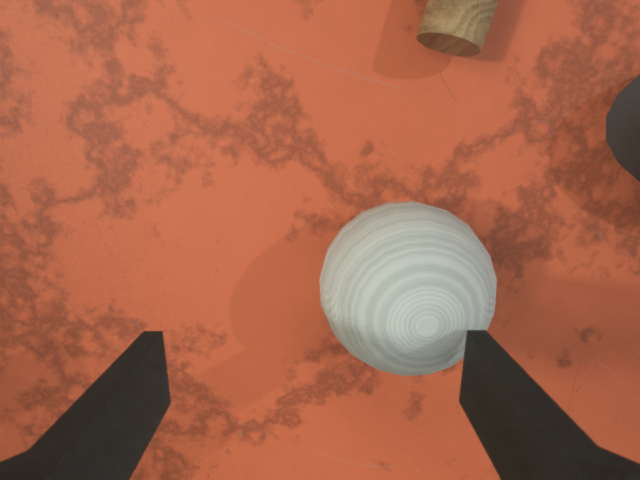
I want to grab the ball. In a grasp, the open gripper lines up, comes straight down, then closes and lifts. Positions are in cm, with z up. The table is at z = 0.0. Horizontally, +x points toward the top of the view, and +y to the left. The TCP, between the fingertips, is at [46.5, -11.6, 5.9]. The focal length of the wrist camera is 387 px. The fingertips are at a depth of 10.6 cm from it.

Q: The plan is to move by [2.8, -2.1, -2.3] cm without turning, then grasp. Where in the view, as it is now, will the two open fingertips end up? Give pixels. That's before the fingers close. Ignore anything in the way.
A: [254, 247] and [511, 247]

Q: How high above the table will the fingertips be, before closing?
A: 3.6 cm

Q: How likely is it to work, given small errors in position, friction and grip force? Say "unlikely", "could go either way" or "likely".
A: likely

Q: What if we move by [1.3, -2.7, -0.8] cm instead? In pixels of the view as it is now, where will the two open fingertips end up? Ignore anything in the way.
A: [266, 310] and [549, 310]

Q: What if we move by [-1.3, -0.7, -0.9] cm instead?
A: [206, 389] and [471, 387]

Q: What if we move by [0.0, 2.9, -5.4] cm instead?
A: [143, 291] and [342, 291]
